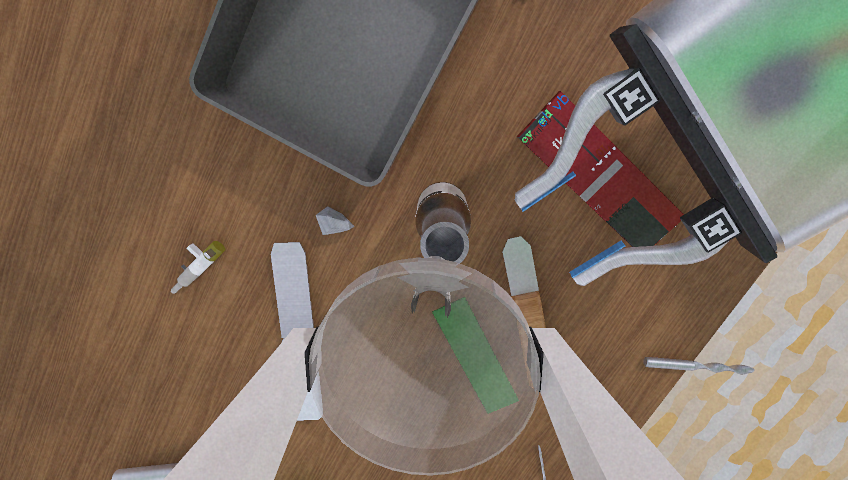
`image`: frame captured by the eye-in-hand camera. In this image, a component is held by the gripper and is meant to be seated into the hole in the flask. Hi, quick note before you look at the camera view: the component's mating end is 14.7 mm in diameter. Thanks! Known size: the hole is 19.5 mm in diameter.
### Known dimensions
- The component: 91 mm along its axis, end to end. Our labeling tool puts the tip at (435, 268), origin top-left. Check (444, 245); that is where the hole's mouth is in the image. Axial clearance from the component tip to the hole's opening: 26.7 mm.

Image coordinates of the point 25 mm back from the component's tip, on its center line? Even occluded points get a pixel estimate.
(433, 288)

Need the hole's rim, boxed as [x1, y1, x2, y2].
[425, 226, 464, 263]

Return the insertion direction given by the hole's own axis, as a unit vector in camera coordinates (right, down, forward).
[0.02, -0.28, 0.96]

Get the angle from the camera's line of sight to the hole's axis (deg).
17

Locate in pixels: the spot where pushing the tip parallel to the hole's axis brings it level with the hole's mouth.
(435, 250)

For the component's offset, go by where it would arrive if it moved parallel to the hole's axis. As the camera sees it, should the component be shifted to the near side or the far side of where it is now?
the near side

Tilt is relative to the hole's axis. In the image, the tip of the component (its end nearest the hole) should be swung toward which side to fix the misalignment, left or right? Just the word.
left

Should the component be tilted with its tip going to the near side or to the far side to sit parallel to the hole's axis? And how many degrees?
0 degrees
